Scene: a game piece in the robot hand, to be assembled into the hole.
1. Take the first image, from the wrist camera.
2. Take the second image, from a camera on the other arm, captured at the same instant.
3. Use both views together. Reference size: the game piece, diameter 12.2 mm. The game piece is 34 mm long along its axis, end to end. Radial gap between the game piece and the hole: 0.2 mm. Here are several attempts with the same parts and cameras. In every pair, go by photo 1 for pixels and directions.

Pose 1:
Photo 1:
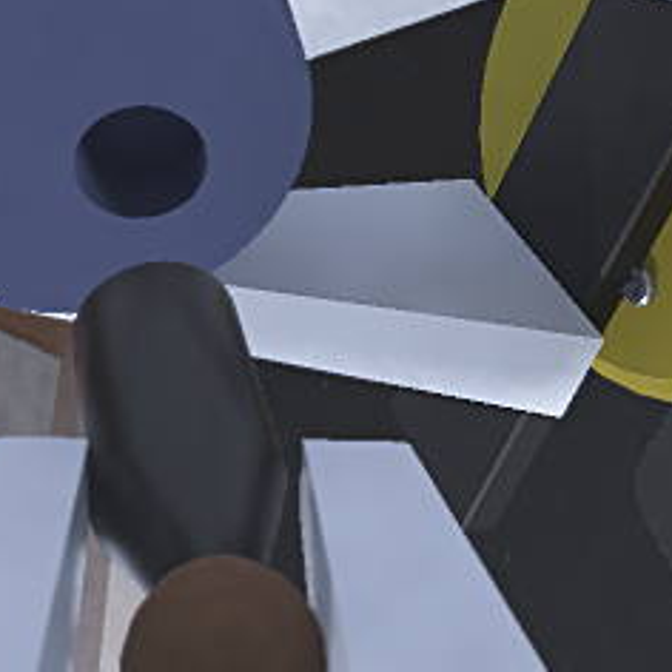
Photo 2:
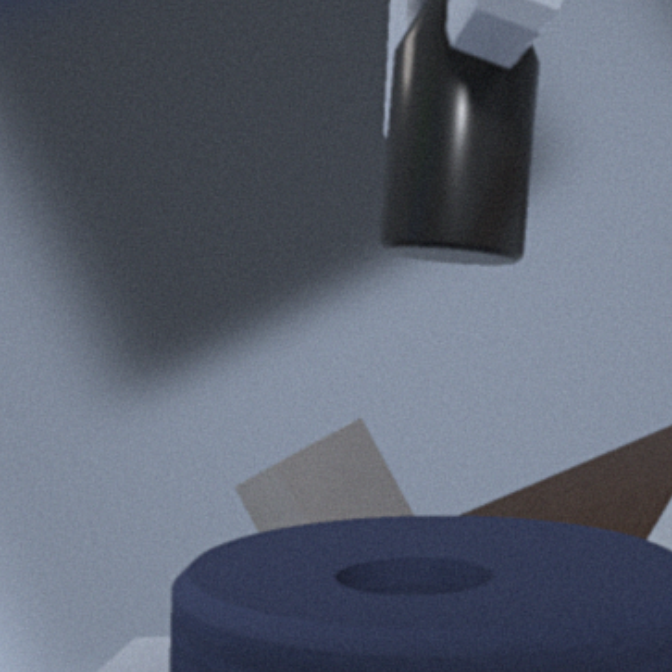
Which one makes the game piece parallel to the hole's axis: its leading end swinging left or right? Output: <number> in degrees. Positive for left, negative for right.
-5.0
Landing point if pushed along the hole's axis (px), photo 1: (142,136)

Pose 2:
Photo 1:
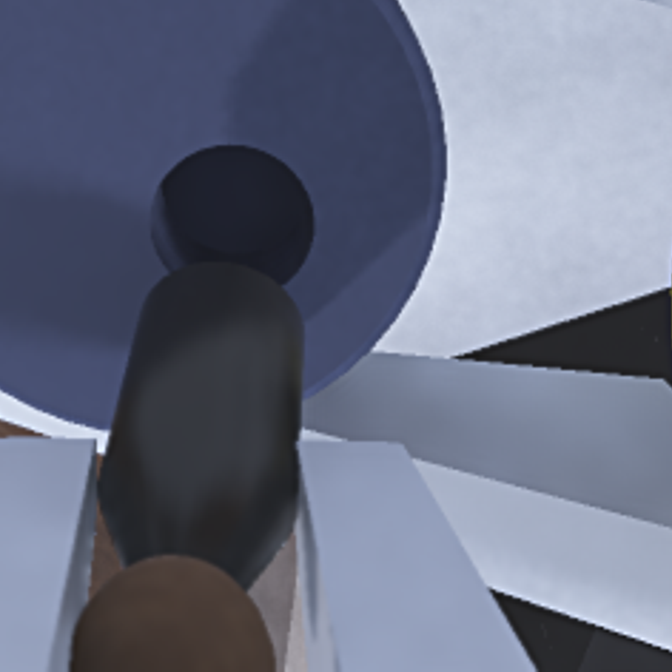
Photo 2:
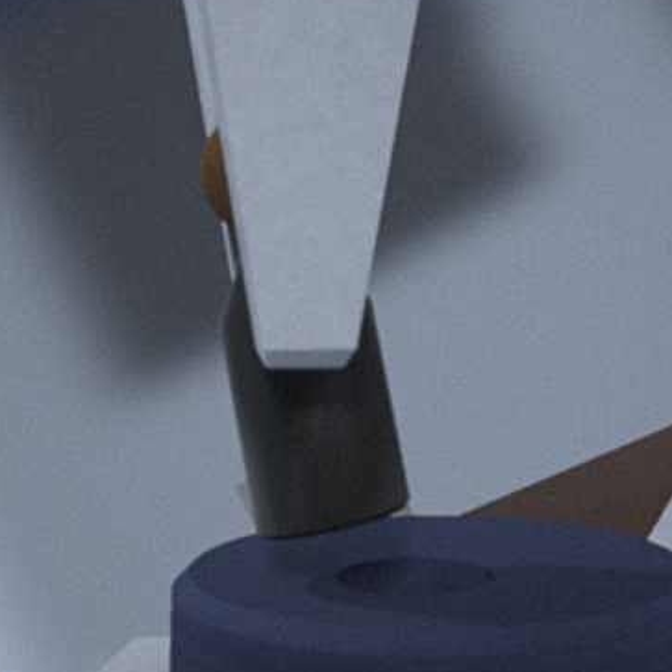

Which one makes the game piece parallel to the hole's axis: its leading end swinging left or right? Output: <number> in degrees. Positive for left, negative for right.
+2.0
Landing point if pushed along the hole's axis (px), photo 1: (224,301)
